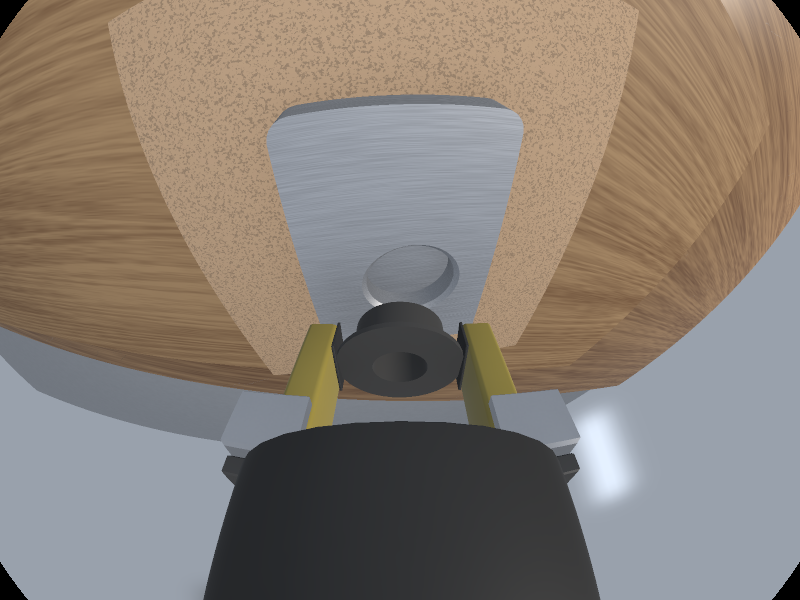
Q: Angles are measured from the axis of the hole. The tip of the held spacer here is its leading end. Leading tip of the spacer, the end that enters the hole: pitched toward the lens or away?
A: Away

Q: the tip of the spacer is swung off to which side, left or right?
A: right

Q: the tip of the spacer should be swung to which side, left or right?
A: left

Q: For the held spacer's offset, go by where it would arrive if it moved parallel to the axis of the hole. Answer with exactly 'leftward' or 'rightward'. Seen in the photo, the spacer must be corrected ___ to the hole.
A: rightward

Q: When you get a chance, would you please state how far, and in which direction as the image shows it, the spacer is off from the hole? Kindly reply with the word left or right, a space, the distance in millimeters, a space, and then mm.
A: left 8.7 mm

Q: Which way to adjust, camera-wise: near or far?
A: Near.

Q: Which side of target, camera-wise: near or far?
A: Far.
